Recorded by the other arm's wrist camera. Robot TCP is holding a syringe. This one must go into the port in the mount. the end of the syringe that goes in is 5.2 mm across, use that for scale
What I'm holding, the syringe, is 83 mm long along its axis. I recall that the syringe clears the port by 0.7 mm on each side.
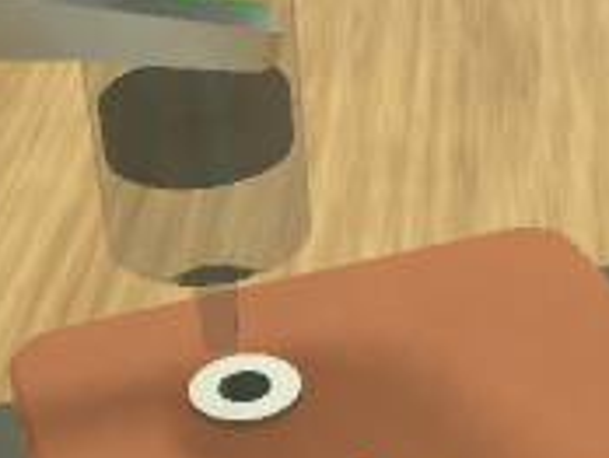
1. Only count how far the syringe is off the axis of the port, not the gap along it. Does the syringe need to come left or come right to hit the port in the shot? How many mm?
Right, 2.2 mm
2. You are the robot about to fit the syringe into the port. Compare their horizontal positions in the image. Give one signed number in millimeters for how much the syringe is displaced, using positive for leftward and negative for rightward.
+2.2 mm
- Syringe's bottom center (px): [221, 342]
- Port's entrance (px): [244, 386]
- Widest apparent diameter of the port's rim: 55 px
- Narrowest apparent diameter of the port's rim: 32 px
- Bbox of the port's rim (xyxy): [217, 370, 271, 402]
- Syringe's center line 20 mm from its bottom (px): [204, 192]
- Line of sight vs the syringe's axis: 56.4°
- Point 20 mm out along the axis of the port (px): [229, 242]
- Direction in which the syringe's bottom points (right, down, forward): [0.09, 0.87, 0.49]
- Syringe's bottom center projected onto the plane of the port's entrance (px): [226, 390]
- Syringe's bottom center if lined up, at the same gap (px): [239, 338]
